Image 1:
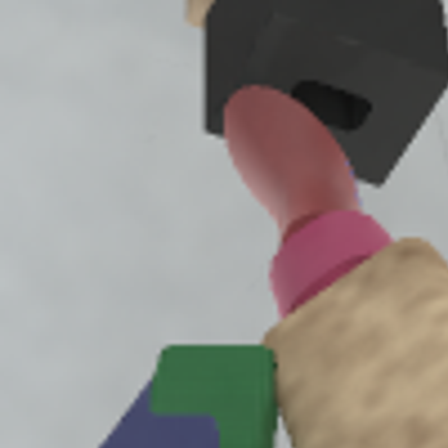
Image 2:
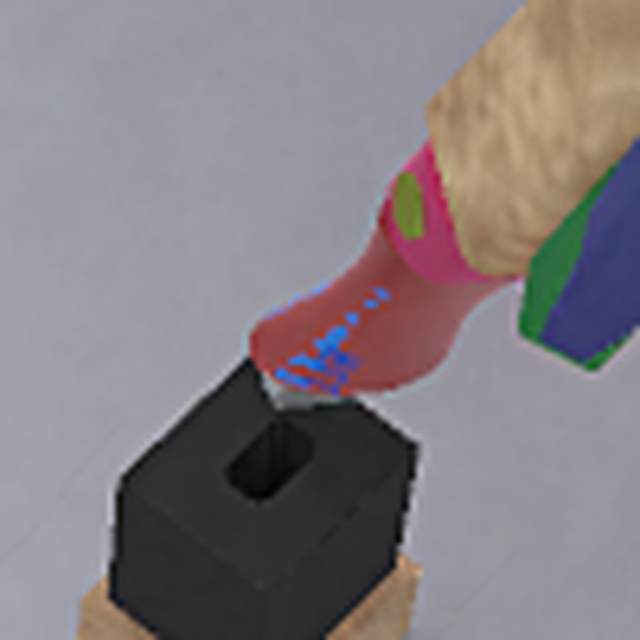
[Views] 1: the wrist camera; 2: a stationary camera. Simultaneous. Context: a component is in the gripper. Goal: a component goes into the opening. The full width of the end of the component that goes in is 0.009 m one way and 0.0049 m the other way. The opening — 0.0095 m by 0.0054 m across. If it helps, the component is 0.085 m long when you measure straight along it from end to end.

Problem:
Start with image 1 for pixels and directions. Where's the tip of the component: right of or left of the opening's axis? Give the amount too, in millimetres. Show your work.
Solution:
Tip at [266, 111], opening at [328, 105]
Gap along the axis ≈ 0.8 mm
Pushed straight in, it lands at [265, 107]
Its miss has a component of 62.8 px left
Scale that way ≈ 8.87 px/mm
Offset = 62.8 / 8.87 = 7.1 mm
Final answer: Left, 7.1 mm
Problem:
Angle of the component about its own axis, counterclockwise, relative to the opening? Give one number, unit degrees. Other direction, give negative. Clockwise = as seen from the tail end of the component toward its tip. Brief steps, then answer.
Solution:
Across its tip, its midline runs from [258, 117] to [273, 106]
Matched to the opening, that would run from [262, 120] to [269, 103]
So it's rolled about 33° clockwise
Final answer: -33
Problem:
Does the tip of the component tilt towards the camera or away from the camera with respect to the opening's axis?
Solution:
Away
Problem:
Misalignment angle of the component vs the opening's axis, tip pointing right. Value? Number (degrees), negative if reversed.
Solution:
-10
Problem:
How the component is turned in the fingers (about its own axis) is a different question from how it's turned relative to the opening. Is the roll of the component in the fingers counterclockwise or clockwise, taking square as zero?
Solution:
Counterclockwise
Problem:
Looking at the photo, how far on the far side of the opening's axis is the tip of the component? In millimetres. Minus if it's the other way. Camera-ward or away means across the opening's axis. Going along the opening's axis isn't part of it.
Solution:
-0.3
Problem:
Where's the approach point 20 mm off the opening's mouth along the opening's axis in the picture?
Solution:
[339, 229]
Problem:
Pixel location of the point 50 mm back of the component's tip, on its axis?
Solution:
[369, 318]
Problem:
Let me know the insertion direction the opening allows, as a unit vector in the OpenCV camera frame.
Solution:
[-0.09, -0.68, 0.73]
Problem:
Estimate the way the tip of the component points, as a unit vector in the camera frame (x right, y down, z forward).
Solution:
[-0.25, -0.39, 0.89]
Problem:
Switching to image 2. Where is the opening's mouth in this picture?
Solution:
[270, 459]
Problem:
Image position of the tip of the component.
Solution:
[289, 396]
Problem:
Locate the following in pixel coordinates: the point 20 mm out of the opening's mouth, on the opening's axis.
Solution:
[288, 337]
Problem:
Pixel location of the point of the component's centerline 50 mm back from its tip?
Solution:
[502, 207]
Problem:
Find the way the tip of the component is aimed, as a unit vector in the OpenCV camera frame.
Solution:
[-0.26, 0.46, 0.85]
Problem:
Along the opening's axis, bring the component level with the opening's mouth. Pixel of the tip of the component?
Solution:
[289, 401]
